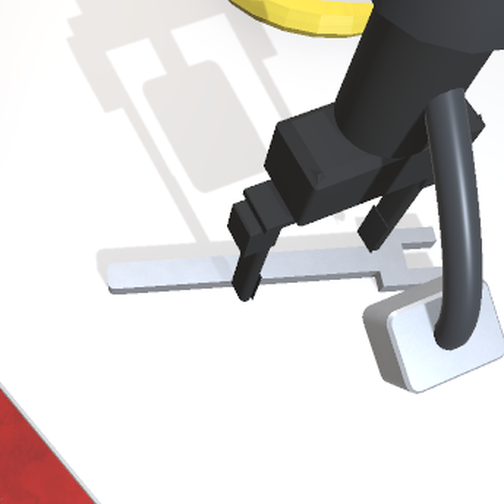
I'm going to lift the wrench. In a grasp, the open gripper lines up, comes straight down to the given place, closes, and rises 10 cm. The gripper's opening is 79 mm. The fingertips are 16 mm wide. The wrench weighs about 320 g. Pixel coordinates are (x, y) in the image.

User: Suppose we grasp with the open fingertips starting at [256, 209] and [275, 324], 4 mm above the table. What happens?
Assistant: It's held firmly, and lifts cleanly.
